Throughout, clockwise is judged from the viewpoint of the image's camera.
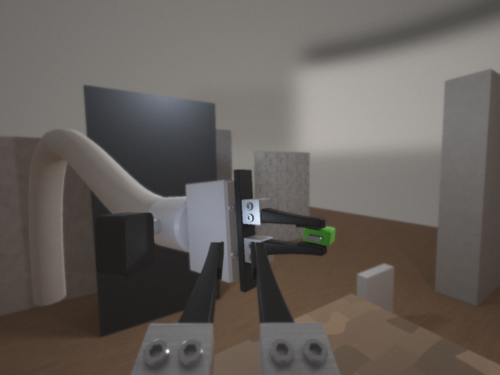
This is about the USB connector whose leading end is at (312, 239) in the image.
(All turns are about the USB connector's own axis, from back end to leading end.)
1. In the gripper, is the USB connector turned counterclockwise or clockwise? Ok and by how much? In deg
clockwise, 9 degrees
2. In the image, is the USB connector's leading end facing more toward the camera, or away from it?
toward
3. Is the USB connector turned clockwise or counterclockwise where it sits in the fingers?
clockwise
